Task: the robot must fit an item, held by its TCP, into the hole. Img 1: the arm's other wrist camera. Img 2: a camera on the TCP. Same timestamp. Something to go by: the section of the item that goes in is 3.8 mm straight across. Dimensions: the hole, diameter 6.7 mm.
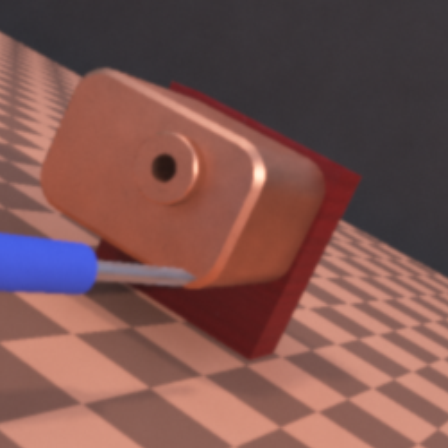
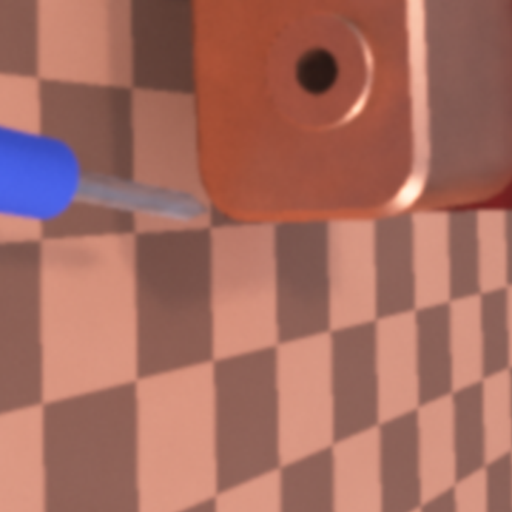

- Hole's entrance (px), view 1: (163, 168)
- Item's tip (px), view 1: (195, 278)
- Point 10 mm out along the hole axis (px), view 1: (140, 163)
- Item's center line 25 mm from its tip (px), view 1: (120, 272)
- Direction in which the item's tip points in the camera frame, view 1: [0.48, 0.08, 0.87]
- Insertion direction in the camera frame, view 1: [0.35, 0.00, 0.94]
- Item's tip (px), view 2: (207, 210)
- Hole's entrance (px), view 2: (316, 71)
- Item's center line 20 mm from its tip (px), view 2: (126, 194)
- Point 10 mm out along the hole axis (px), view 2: (282, 68)
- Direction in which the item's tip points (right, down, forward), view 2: [0.35, 0.17, 0.92]
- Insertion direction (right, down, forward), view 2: [0.35, 0.00, 0.94]
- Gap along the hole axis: 0 mm
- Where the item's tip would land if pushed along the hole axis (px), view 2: (208, 210)
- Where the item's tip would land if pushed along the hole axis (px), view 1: (196, 278)

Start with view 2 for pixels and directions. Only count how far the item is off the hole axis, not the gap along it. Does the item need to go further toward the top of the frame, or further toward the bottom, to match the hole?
Further toward the top

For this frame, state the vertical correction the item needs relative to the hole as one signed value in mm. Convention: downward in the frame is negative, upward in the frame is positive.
+19 mm

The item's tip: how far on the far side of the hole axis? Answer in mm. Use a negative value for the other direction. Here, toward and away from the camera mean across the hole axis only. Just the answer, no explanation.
18

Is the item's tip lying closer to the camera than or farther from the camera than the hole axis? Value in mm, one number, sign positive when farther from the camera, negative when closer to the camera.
18

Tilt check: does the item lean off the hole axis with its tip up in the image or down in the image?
Down

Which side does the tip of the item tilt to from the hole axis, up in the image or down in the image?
Down

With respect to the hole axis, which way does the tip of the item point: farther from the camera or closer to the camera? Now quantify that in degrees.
0.3° closer

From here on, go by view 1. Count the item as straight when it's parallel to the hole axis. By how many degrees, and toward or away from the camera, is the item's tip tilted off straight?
9.0 degrees, toward the camera.

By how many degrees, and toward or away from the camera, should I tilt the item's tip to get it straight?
9.0 degrees, away from the camera.

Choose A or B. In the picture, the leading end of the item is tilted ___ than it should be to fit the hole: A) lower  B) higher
A
